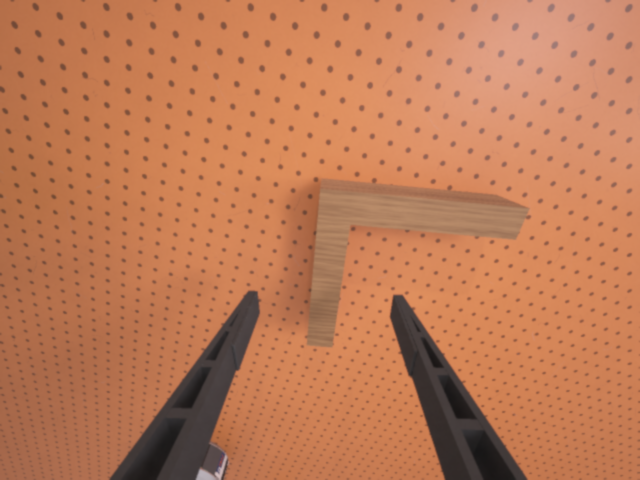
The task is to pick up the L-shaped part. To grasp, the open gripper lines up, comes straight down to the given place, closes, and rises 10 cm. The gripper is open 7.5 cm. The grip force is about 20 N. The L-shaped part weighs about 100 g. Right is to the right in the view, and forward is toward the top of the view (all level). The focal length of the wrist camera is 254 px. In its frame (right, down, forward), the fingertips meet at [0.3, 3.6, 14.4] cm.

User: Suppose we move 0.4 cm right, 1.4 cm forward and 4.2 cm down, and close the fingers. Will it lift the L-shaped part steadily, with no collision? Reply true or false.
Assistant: true

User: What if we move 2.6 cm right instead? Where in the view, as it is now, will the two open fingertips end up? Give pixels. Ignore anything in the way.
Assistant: [304, 302] and [438, 306]

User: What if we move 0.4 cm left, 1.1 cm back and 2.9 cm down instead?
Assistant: [265, 288] and [373, 291]

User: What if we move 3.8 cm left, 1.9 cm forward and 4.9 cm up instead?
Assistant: [120, 341] and [322, 347]

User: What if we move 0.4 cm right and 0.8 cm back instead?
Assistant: [267, 313] and [396, 317]

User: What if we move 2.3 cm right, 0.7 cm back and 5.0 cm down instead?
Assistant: [306, 269] and [405, 271]

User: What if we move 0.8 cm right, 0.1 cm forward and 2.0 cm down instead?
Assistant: [279, 281] and [397, 284]

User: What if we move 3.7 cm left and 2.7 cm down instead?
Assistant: [215, 275] and [326, 278]

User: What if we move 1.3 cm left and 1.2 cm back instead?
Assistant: [238, 318] and [365, 322]
